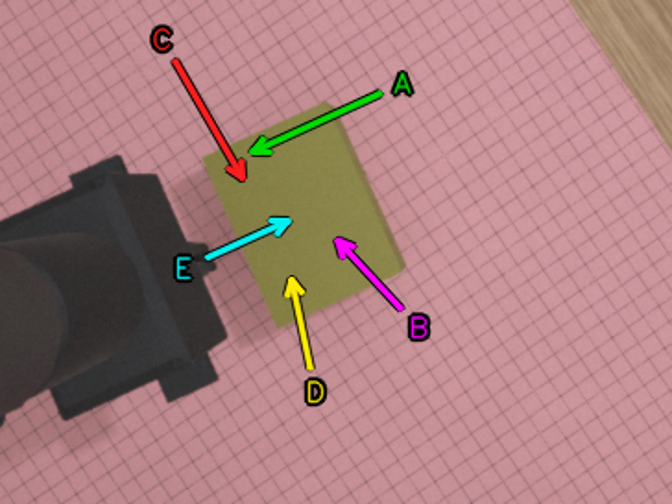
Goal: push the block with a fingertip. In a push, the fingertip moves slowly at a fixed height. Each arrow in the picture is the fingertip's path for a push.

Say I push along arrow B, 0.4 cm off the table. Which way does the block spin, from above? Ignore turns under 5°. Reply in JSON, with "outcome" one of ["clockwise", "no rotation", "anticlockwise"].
{"outcome": "no rotation"}
